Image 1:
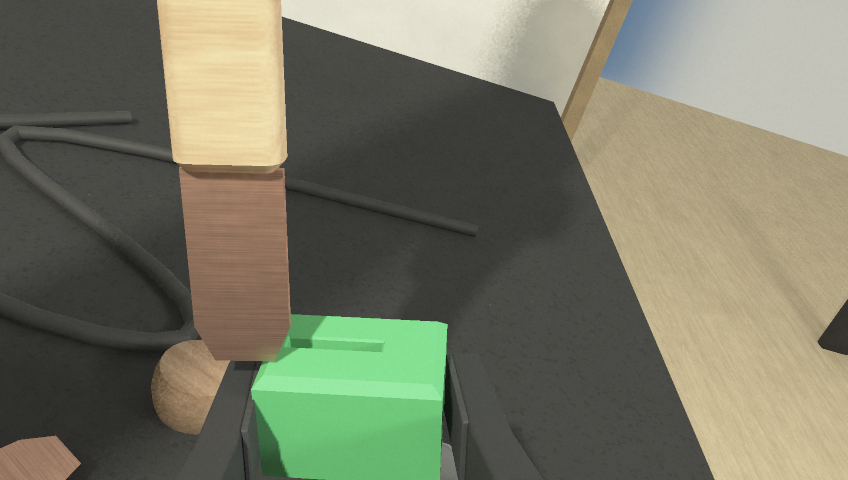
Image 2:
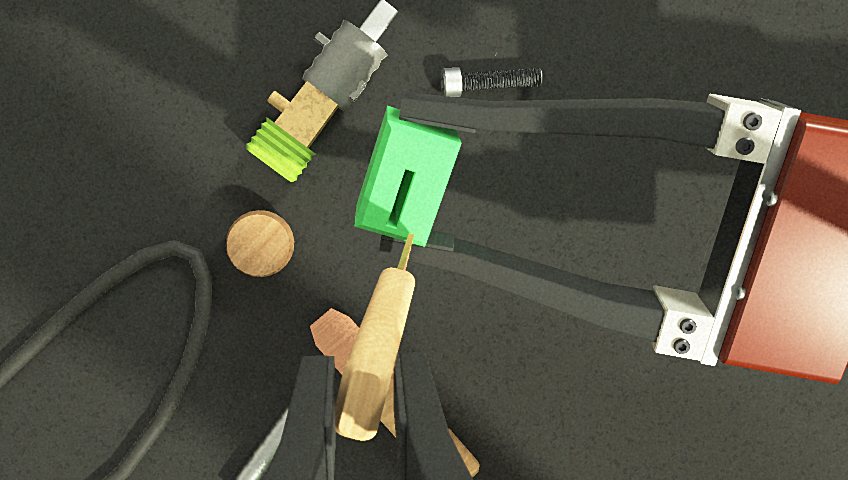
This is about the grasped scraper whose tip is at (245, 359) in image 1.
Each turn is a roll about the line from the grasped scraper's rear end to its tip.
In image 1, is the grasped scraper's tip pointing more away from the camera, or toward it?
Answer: away

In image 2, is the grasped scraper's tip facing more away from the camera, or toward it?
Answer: away

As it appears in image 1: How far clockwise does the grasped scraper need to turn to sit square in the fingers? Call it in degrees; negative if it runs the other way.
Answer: -13.4

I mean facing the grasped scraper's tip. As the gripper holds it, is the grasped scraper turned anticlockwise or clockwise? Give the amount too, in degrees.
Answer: anticlockwise, 13.4 degrees
